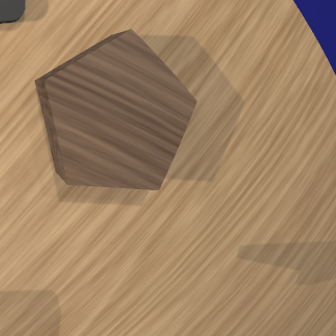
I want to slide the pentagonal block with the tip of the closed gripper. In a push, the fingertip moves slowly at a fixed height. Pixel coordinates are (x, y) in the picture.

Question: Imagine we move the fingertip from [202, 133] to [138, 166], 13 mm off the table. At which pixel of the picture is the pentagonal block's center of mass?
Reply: [114, 114]

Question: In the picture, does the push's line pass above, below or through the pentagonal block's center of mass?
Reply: Below it

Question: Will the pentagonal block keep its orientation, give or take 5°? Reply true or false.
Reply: false
